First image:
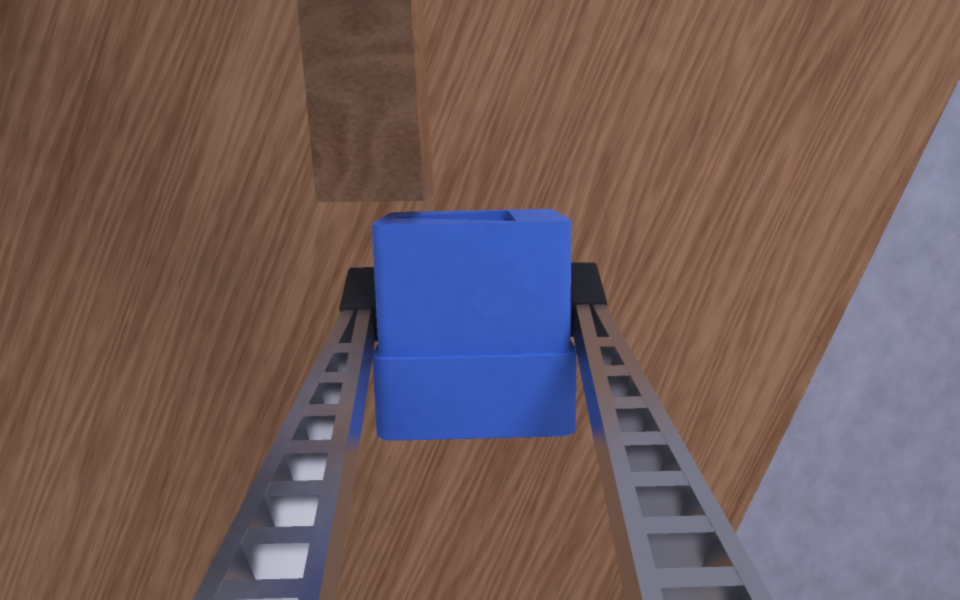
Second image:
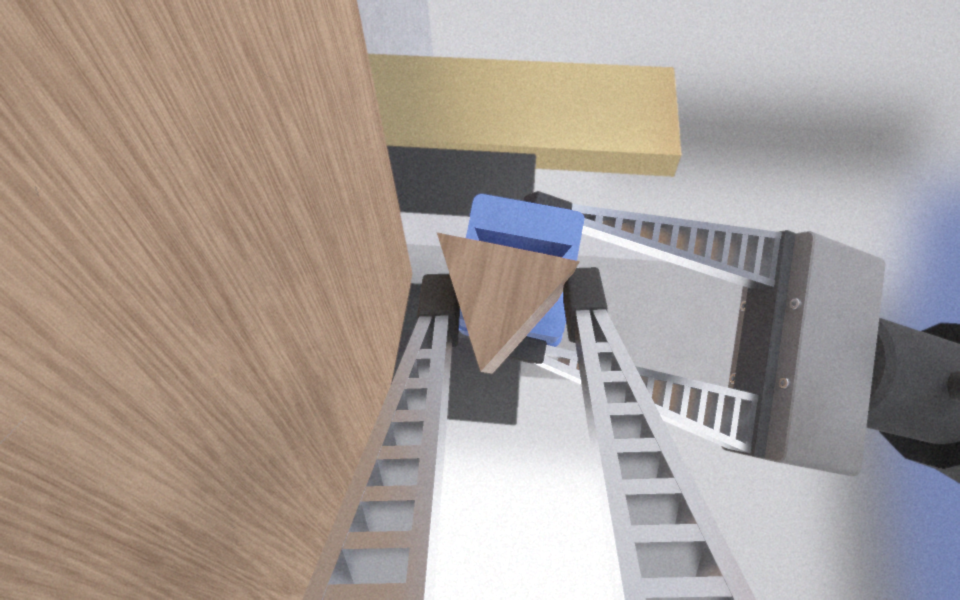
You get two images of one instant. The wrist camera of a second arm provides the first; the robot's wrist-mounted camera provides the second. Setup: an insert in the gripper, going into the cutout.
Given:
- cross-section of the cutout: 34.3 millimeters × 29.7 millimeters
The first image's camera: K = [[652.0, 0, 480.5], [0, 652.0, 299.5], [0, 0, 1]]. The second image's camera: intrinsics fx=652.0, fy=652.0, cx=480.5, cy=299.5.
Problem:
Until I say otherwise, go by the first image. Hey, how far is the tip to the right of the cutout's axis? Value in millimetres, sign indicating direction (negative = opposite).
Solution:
-19.5
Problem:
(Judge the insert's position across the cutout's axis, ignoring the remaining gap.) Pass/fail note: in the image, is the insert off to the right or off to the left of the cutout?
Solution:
Off to the left
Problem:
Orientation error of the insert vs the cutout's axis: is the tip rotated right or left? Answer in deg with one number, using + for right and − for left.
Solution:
1
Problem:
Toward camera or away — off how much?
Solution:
2.2 mm away from the camera.
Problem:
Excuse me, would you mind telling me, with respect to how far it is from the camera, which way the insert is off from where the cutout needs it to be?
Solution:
Too far from the camera
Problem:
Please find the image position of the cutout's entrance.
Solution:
(471, 215)
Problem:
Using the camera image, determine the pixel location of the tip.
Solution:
(391, 198)
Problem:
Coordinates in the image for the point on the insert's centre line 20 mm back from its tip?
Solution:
(385, 114)
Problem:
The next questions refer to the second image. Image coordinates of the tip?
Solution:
(504, 318)
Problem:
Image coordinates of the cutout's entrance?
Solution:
(518, 264)
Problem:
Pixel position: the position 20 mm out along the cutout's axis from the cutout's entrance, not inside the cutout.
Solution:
(518, 251)
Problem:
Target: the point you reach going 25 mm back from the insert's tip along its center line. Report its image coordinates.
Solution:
(502, 310)
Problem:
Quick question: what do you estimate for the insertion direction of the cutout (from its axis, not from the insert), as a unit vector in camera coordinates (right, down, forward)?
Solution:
[0.05, 0.14, 0.99]
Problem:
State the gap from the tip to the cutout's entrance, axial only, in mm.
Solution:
4.5
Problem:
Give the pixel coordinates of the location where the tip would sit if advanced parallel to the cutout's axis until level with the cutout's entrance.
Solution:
(504, 319)
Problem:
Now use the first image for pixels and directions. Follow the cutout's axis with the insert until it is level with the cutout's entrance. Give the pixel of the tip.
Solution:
(392, 217)
